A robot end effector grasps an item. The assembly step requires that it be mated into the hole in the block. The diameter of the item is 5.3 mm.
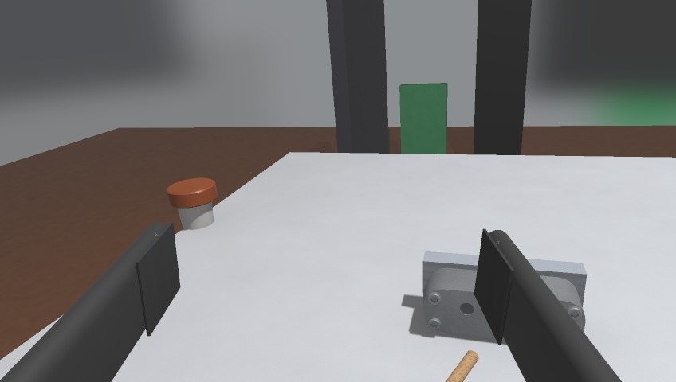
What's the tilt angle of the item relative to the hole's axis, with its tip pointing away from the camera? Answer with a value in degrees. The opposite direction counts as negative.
0
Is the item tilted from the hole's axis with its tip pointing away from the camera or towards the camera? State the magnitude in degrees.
0 degrees
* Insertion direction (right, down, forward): [0.29, -0.35, 0.89]
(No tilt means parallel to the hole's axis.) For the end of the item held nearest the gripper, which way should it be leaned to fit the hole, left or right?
right
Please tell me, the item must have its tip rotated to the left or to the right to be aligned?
To the left.
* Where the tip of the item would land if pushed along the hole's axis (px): (475, 309)
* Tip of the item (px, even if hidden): (473, 354)
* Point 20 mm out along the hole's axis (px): (465, 334)
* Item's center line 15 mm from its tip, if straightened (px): (472, 379)
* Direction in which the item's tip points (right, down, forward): [0.62, -0.32, 0.71]
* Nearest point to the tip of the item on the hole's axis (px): (464, 353)
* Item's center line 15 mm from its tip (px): (458, 375)
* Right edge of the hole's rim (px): (473, 309)
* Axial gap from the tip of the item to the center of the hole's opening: 33.3 mm
